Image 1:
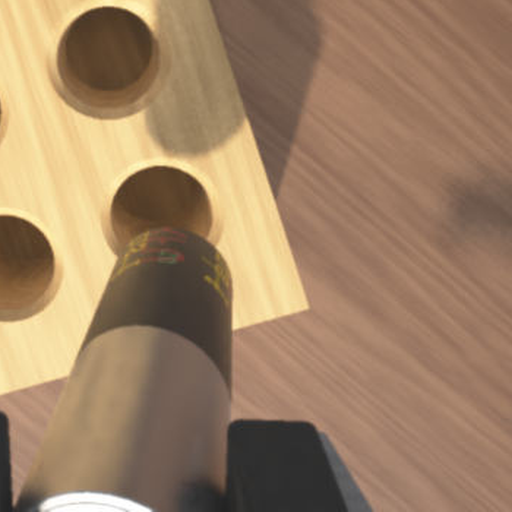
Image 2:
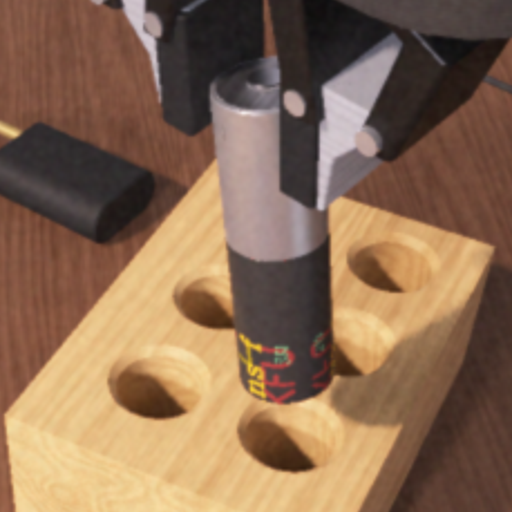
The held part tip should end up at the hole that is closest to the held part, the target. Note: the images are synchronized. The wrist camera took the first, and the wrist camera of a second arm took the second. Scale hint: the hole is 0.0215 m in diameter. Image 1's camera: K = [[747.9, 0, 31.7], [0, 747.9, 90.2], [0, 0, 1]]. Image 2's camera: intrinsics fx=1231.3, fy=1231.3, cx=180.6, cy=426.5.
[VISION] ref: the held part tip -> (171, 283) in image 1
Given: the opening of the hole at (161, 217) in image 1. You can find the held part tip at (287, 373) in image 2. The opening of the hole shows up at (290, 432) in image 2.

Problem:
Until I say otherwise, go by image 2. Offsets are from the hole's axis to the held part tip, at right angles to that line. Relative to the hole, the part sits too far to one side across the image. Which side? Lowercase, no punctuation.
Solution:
left

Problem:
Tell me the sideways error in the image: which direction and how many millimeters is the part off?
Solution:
Left, 3 mm

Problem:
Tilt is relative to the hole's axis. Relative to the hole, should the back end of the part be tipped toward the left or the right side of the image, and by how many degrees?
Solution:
Toward the right side, 9 degrees

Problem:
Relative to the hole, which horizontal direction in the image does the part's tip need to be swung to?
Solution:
Left

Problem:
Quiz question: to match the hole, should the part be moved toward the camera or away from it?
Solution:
Away from it

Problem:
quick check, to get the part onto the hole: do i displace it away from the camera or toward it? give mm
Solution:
away from the camera, 4 mm

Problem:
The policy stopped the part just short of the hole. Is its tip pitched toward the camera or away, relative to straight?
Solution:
Its tip is pitched toward the camera.

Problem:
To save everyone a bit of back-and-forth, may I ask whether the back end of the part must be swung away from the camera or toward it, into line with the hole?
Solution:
Toward
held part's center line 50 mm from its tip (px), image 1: (135, 460)
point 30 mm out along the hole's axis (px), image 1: (173, 269)
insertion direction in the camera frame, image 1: [0.11, -0.12, 0.99]
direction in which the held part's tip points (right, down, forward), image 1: [0.26, -0.16, 0.95]
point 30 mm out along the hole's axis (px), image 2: (304, 341)
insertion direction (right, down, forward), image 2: [-0.03, 0.67, 0.75]
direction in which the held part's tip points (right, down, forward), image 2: [0.11, 0.72, 0.68]
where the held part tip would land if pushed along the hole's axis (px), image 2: (277, 443)
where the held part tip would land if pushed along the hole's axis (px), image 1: (162, 240)
